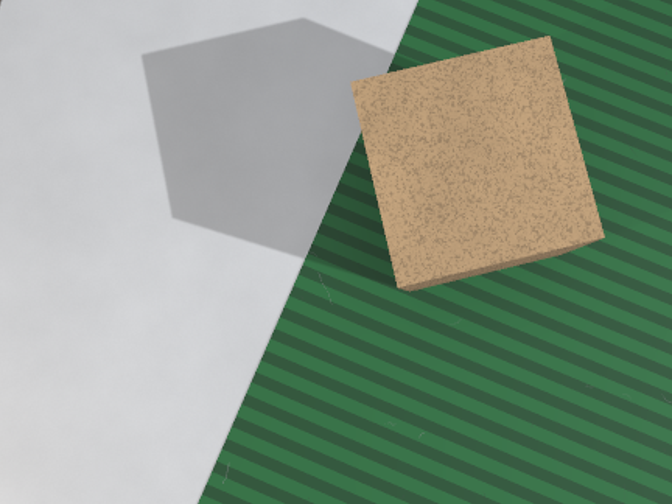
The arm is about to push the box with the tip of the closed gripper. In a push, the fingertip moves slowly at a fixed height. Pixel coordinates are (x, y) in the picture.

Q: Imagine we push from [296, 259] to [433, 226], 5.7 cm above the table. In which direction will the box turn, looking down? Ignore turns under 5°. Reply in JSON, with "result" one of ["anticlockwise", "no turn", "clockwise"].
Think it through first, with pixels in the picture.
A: In the picture, it goes mostly right.
The center of mass is at [470, 180]. Projected to the push's height, it's at [471, 174].
The push's line passes below the center of mass.
Pushing right, below the center of mass, turns it counterclockwise.
Answer: {"result": "anticlockwise"}
